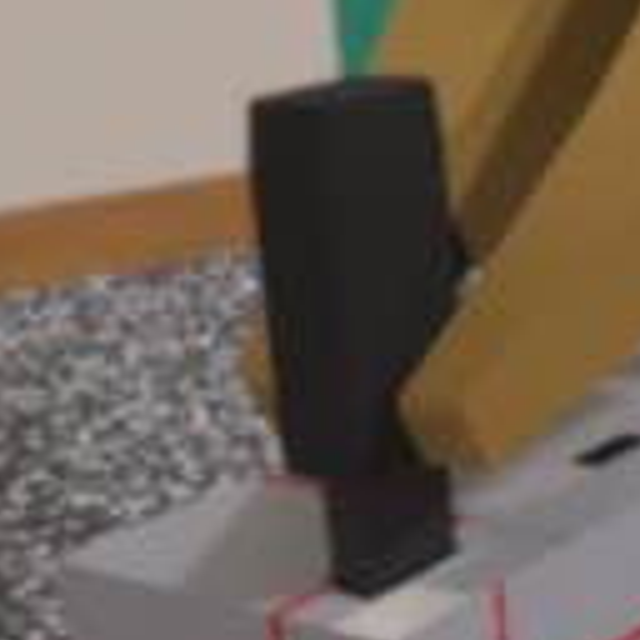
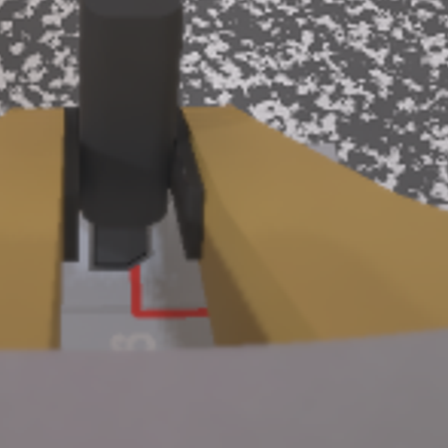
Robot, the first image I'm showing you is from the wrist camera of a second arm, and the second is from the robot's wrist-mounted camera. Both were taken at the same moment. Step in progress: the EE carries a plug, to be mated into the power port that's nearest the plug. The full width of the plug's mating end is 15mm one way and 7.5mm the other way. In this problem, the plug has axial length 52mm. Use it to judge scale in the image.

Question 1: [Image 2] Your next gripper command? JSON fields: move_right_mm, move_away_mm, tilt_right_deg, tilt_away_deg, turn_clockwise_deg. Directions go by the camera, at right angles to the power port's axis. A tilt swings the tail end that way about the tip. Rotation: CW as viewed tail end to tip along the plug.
{"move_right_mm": 0.0, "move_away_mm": 0.1, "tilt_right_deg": 0, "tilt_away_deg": 0, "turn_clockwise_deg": 0}
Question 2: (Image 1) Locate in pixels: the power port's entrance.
[387, 566]
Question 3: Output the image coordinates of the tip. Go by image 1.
[388, 564]
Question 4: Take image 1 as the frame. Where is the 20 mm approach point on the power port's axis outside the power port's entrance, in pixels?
[371, 394]
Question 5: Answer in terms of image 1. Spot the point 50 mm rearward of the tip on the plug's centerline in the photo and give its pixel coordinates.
[343, 112]
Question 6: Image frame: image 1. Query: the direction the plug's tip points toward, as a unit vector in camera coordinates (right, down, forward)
[0.06, 0.94, 0.34]
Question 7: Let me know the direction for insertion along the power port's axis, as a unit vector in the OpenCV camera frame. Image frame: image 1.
[0.06, 0.94, 0.34]
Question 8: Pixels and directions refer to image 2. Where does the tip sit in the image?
[119, 226]
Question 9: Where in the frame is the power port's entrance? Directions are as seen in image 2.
[119, 226]
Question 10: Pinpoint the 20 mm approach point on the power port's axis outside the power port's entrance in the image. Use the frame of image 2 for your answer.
[123, 142]
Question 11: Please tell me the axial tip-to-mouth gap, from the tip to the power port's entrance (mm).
0.2 mm
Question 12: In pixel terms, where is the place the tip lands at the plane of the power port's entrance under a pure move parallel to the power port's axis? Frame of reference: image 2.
[119, 227]
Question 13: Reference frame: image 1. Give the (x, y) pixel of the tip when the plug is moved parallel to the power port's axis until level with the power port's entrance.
[388, 566]
